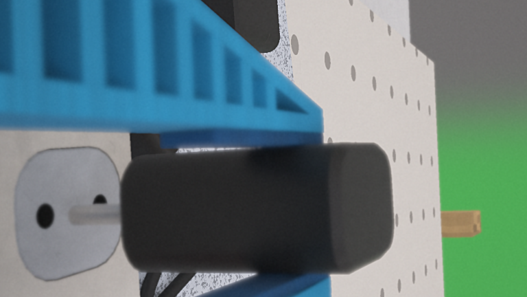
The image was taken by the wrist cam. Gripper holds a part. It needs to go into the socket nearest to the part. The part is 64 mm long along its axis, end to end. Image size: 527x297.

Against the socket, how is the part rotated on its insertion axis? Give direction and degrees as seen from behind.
Clockwise 2°

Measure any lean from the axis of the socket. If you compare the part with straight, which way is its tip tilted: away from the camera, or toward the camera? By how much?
Away from the camera, 2 degrees

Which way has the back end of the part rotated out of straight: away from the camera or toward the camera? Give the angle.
Toward the camera, 2°

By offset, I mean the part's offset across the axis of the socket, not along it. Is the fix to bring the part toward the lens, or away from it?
Away from the lens, 1.9 mm.

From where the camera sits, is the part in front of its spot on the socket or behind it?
in front

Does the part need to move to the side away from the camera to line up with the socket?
Yes
